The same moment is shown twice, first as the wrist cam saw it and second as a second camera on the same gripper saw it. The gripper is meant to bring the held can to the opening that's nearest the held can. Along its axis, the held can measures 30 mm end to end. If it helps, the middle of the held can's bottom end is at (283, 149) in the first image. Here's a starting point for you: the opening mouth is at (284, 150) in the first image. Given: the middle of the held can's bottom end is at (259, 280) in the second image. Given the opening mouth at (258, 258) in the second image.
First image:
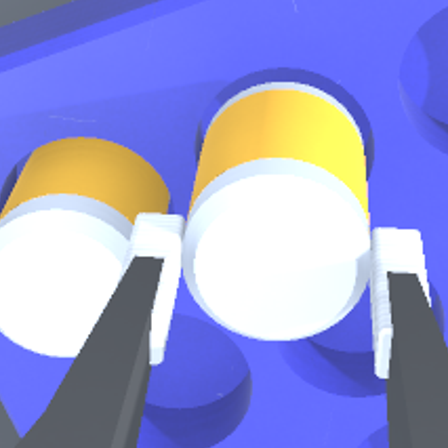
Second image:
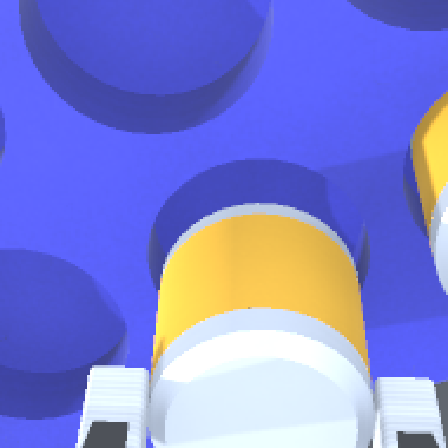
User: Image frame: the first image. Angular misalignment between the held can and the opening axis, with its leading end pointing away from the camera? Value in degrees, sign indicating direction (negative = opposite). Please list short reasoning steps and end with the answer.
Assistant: Leading end at (283, 149)
30 mm back along its center line: (275, 267)
If it were straight, that would be at (275, 268)
The difference has a component of 0.1 px nearer to the camera
At about 6.69 px/mm, that's 0.1 / 6.69 = 0.0 mm
Its rear end leans asin(0.0 / 30) = 0° that way
Answer: 0
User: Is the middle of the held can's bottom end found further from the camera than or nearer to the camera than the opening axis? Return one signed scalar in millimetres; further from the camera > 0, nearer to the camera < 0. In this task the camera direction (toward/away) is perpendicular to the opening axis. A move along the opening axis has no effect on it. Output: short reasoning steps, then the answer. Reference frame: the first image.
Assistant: The first image: leading end at (283, 149), opening at (284, 150)
The second image: leading end at (259, 280), opening at (258, 258)
Let g be the gap along the axis, d the offset away from the first image's camera, and s the offset to the right in the first image
s ≈ -0.2 mm
In the first image it looks -0.2 mm out along the axis: 0.5 g + 0.87 d = -0.2
In the second image it looks 2.9 mm out along the axis: 0.54 g - 0.84 d - 0.05 s = 2.9
Solving: g = 2.6 mm, d = -1.7 mm
Answer: -1.7
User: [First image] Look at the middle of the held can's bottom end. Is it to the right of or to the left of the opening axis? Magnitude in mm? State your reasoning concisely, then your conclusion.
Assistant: Leading end at (283, 149), opening at (284, 150)
Gap along the axis ≈ 2.6 mm
Pushed straight in, it lands at (284, 140)
Its miss has a component of 1.0 px to the left
Scale that way ≈ 6.25 px/mm
Offset = 1.0 / 6.25 = 0.2 mm
Answer: 0.2 mm left
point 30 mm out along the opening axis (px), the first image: (277, 267)
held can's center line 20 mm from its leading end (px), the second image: (260, 376)
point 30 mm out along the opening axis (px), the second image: (259, 405)
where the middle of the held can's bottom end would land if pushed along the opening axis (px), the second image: (259, 269)
